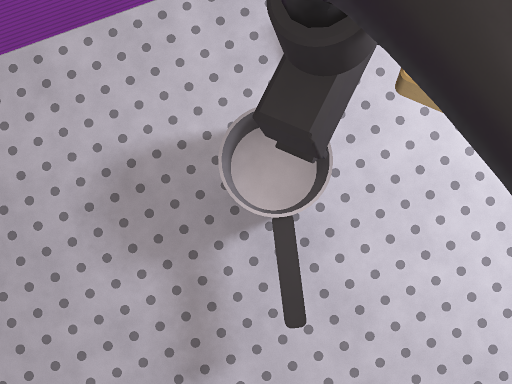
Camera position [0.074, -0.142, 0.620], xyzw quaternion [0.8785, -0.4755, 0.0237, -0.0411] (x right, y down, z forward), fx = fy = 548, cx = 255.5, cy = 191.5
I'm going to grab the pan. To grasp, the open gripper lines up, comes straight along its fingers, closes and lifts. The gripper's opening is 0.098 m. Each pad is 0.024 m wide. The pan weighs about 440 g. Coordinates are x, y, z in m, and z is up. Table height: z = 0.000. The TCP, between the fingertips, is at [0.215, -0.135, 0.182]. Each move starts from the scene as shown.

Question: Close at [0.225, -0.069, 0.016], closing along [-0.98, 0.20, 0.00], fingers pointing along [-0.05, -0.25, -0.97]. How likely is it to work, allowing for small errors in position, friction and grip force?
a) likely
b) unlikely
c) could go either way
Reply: b

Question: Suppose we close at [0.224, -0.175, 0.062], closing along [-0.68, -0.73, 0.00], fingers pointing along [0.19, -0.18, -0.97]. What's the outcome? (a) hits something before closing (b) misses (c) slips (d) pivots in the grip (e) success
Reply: b
